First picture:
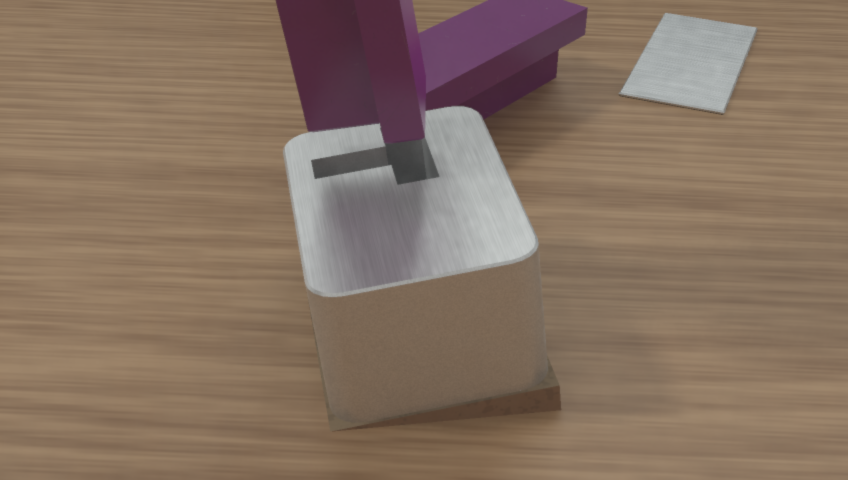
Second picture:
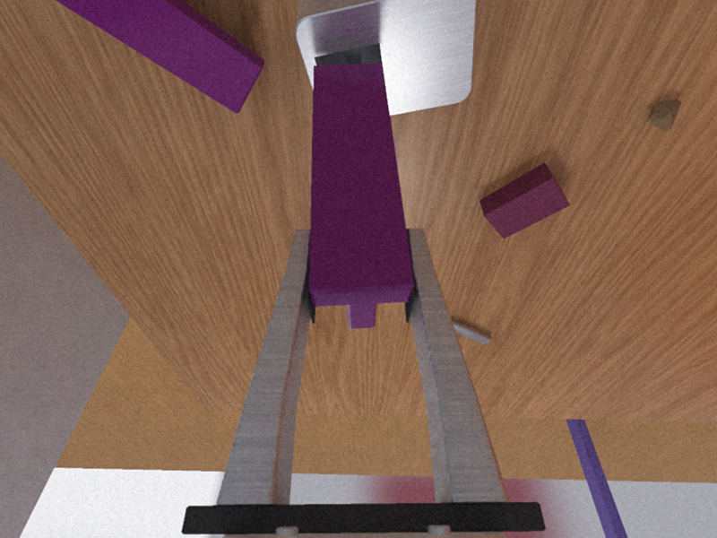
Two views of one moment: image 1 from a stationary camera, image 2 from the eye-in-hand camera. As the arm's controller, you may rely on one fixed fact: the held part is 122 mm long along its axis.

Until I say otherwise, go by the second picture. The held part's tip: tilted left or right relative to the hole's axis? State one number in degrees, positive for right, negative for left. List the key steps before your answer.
Tip at (349, 94)
50 mm back along its center line: (353, 164)
If it were straight, that would be at (348, 160)
The difference has a component of 4.7 px right
At about 2.26 px/mm, that's 4.7 / 2.26 = 2.1 mm
Its tail end leans asin(2.1 / 50) = 2° that way, so its tip points left
=> -2
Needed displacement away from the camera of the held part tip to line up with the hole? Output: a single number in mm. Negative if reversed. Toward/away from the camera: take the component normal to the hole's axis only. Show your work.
The second picture: tip at (349, 94), hole at (353, 82)
The first picture: tip at (368, 117), hole at (371, 158)
Let g be the gap along the axis, d the offset away from the second picture's camera, and s the offset to the right in the second picture
s ≈ -2.2 mm
In the second picture it looks 5.5 mm out along the axis: 0.51 g + 0.86 d + 0.01 s = 5.5
In the first picture it looks 11.4 mm out along the axis: 0.87 g + 0.08 d - 0.49 s = 11.4
Solving: g = 11.9 mm, d = -0.7 mm
=> +0.7
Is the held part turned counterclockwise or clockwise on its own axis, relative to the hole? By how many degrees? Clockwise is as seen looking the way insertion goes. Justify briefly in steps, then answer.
Across its tip, its midline runs from (319, 95) to (378, 93)
Matched to the hole, that would run from (320, 100) to (378, 87)
So it's rolled about 11° clockwise
=> clockwise, 11 deg
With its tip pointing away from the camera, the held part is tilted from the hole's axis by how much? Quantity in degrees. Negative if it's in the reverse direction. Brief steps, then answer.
If it were straight, the held part would be seen about 32° from end-on
It's seen about 35° from end-on
Its tail end leans 35 - 32 = 3° away from the camera, so its tip points towards the camera
=> -3
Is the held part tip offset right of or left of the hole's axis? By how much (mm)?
left, 2.2 mm
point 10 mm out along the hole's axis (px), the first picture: (366, 127)
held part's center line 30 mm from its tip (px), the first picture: (347, 21)
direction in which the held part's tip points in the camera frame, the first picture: [0.16, 0.80, 0.58]
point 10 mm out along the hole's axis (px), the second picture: (353, 93)
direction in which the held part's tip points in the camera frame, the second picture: [-0.05, -0.86, 0.51]
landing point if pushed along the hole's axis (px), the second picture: (349, 81)
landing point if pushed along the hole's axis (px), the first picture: (373, 154)
